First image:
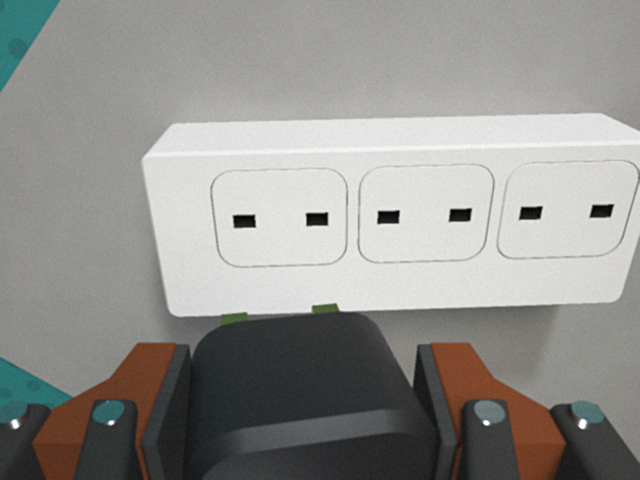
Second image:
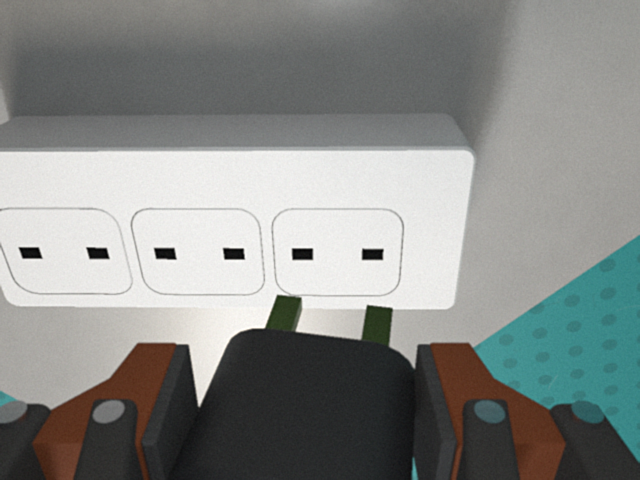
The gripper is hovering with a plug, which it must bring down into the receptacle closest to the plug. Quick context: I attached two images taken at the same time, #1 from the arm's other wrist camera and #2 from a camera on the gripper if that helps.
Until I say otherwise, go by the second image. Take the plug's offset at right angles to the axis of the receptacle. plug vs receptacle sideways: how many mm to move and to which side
0.7 mm, right
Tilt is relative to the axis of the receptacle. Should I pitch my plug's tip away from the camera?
Yes.
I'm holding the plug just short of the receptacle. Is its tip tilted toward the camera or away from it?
Toward the camera.
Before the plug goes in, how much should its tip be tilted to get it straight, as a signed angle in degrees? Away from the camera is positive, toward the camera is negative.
+6°
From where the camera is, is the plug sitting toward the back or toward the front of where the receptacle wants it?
front
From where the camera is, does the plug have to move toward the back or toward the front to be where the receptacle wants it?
back
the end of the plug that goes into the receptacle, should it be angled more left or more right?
left
